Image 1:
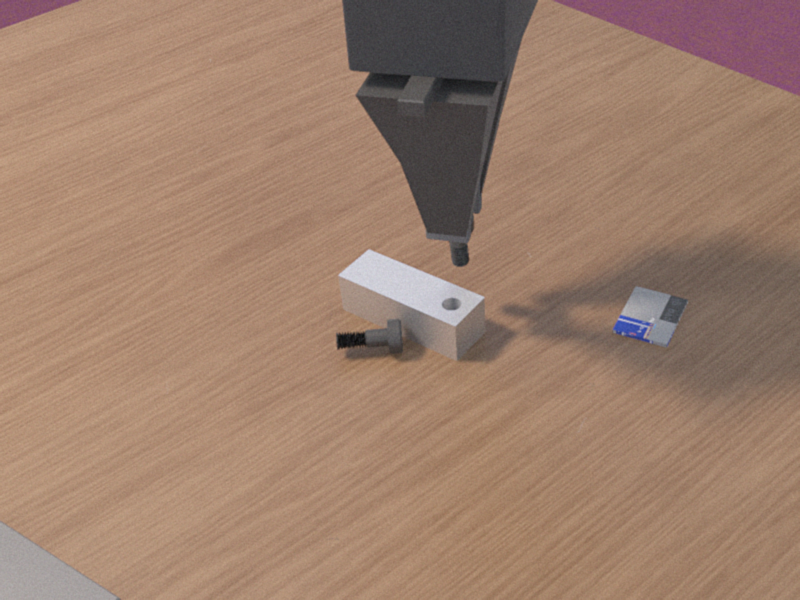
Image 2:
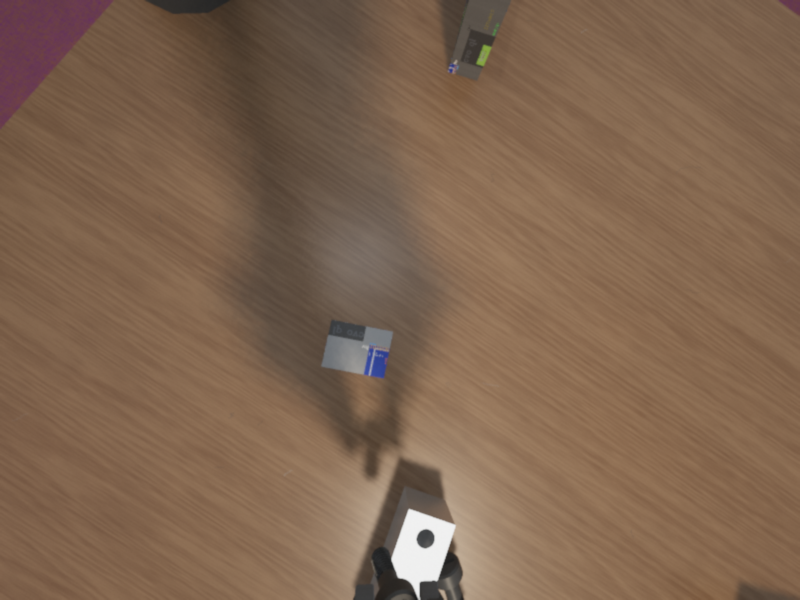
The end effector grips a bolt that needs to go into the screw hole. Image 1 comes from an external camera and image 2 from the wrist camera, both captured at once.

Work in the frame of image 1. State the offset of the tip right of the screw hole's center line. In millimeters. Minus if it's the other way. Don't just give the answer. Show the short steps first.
Tip at (460, 260), screw hole at (451, 304)
Gap along the axis ≈ 7.9 mm
Pushed straight in, it lands at (461, 274)
Its miss has a component of 11.0 px right
Scale that way ≈ 2.31 px/mm
Offset = 11.0 / 2.31 = 4.8 mm
Answer: +4.8
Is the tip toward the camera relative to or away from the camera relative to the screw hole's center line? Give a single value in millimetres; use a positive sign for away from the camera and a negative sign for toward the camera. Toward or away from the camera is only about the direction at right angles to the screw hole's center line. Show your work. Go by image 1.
Image 1: tip at (460, 260), screw hole at (451, 304)
Image 2: tip at (380, 556), screw hole at (425, 538)
Let g be the gap along the axis, d the offset away from image 1's camera, and s the offset to the right in image 1
s ≈ 4.8 mm
In image 1 it looks 18.7 mm out along the axis: 0.76 g + 0.65 d = 18.7
In image 2 it looks -19.8 mm across the axis (right is positive): -1.0 d - 0.04 s = -19.8
Solving: g = 7.8 mm, d = 19.6 mm
Answer: +19.6
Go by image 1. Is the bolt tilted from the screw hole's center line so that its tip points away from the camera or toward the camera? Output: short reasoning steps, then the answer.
If it were straight, the bolt would be seen about 52° from end-on
It's seen about 40° from end-on
Its back end leans 52 - 40 = 12° toward the camera, so its tip points away from the camera
Answer: Away
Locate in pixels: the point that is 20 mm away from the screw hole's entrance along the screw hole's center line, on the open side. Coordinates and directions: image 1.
(449, 267)
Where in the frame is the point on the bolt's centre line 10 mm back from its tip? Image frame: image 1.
(458, 245)
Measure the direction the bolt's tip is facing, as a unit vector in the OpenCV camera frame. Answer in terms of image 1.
[0.12, 0.60, 0.79]
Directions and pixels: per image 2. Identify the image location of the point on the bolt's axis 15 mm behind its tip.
(389, 584)
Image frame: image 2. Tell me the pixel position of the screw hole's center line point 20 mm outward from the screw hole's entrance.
(434, 574)
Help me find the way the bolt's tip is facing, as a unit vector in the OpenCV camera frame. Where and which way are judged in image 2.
[-0.29, 0.08, 0.96]
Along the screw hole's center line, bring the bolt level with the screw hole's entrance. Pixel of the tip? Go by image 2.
(379, 543)
